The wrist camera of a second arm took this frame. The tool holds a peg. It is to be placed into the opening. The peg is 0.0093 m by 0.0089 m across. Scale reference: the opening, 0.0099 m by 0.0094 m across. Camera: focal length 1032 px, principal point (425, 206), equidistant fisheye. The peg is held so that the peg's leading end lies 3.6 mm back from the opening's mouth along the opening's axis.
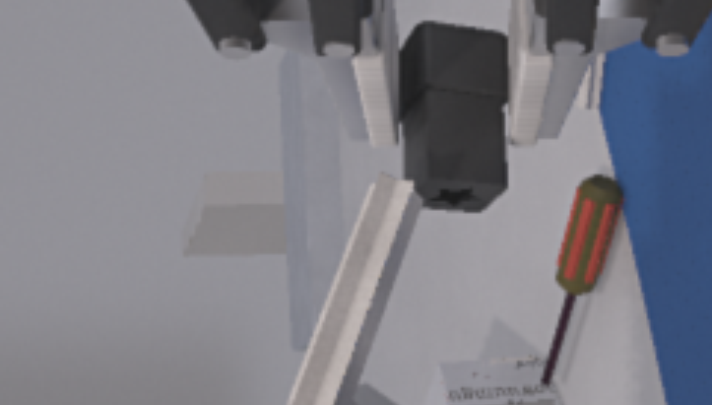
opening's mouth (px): (455, 196)
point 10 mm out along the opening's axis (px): (457, 249)
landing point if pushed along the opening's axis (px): (397, 166)

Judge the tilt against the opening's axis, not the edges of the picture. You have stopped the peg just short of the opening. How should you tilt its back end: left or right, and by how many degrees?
Right, 19°

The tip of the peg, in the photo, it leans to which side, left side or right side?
right

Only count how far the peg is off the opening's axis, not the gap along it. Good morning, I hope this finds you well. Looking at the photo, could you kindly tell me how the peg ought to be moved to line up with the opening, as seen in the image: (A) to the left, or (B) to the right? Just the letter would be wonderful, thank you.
B

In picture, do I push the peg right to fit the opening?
Yes

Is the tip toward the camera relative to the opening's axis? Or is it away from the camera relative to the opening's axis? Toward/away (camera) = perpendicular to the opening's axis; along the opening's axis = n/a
toward

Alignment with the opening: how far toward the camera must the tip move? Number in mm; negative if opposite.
-15.2
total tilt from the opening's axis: 20°
